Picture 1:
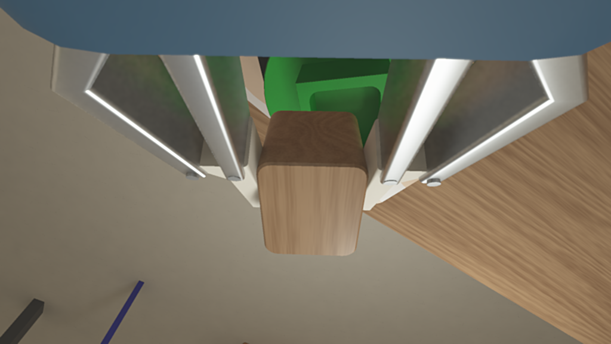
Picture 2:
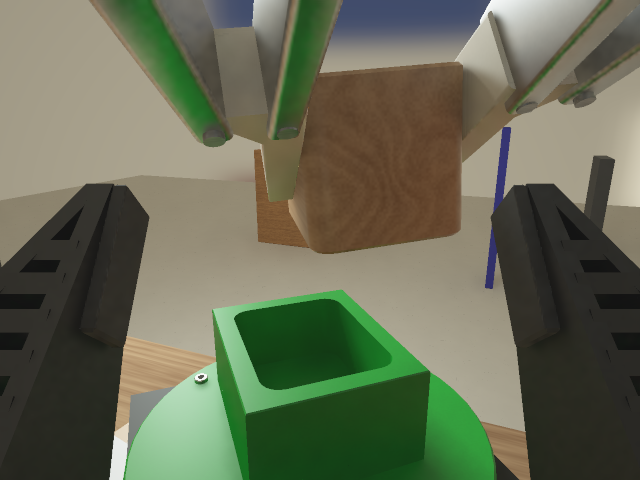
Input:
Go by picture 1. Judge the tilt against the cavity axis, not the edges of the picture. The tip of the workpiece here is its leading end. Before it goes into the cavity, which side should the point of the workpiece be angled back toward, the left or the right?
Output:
It should be angled back toward the right.

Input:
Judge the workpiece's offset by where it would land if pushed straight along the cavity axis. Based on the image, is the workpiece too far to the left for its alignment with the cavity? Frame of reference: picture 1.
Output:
Yes

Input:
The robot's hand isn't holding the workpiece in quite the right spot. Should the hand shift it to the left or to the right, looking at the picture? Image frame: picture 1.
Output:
It should shift it to the right.

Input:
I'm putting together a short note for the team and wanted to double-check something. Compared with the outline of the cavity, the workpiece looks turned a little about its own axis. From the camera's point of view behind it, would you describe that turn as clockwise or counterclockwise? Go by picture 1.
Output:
Clockwise

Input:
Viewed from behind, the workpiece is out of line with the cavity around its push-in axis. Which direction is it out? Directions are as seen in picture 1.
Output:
Clockwise

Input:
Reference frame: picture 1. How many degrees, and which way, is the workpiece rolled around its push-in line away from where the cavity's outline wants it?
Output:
9° clockwise.

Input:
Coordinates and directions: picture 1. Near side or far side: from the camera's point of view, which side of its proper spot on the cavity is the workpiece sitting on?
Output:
Near side

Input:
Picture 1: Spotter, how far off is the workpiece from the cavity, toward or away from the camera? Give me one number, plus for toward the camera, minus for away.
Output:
+6 mm

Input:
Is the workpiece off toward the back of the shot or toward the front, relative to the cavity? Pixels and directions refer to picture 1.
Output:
Toward the front
